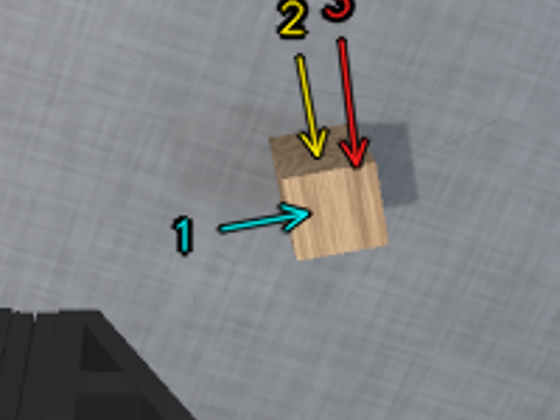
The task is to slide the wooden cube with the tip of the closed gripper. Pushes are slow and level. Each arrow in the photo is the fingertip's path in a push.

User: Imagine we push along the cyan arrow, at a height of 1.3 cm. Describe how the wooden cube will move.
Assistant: It slides, and turns counterclockwise by about 35° (seen from above).

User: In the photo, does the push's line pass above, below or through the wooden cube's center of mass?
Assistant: Below it

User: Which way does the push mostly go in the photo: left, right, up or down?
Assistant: right

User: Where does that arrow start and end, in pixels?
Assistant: From (221, 229) to (306, 213)
